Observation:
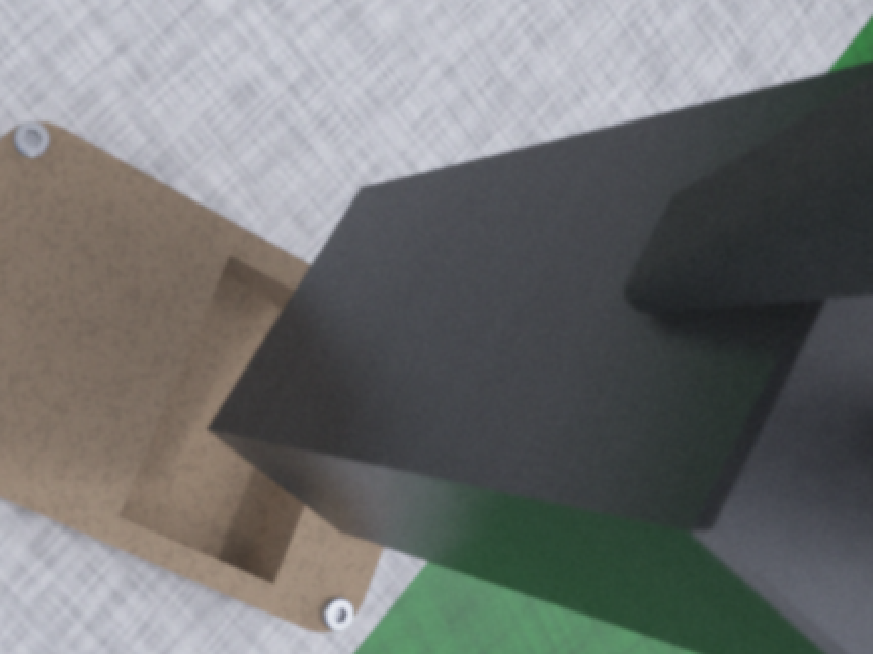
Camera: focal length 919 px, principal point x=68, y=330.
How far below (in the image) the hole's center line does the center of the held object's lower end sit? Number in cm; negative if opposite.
-1.26
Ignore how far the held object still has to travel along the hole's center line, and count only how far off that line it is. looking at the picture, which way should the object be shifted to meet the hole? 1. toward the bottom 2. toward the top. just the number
1
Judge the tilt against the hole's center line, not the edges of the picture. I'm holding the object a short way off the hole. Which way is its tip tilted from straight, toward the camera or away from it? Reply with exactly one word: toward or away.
toward
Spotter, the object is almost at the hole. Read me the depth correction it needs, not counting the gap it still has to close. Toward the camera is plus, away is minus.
+5.2 mm
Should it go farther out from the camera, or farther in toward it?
Farther in toward the camera, 5.2 mm.
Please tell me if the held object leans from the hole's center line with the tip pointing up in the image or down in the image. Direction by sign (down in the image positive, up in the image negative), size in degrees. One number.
-1.5
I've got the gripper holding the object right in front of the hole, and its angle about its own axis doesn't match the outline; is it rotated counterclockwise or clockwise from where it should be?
It's rotated 10.6° clockwise from where it should be.
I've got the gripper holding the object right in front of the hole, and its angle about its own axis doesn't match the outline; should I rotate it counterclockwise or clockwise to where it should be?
Rotate it 10.6° counterclockwise.
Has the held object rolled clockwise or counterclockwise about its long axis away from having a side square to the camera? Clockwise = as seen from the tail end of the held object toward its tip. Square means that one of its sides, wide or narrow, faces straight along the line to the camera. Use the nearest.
clockwise
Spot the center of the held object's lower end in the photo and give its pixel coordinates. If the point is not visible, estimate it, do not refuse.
x=346, y=358
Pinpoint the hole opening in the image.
x=251, y=420
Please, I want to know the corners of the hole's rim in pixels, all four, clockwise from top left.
x=229, y=254, x=372, y=332, x=273, y=584, x=119, y=516
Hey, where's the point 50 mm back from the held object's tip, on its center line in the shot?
x=587, y=367
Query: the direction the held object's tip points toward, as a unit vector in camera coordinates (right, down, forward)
[-0.32, 0.01, 0.95]
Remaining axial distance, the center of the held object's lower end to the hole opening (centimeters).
2.43 cm
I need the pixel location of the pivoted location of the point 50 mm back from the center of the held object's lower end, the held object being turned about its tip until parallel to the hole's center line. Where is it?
x=575, y=356
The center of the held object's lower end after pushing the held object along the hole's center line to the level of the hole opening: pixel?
x=278, y=358
